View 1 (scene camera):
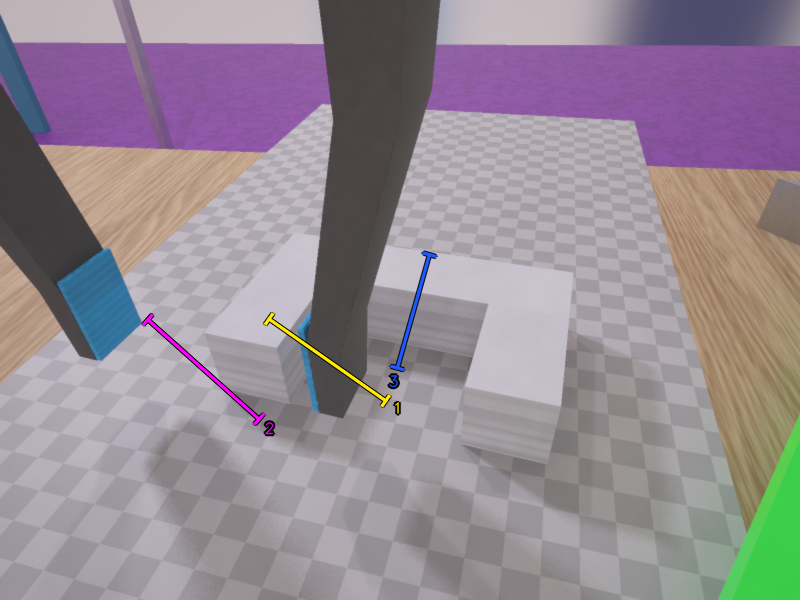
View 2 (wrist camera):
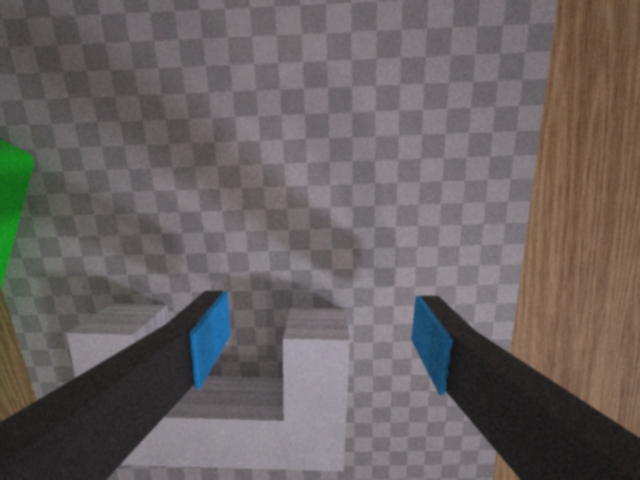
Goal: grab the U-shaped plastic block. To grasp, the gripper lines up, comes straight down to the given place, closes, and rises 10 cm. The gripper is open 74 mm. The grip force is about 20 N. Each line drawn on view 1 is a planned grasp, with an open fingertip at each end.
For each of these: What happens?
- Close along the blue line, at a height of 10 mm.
It's held firmly, and lifts cleanly.
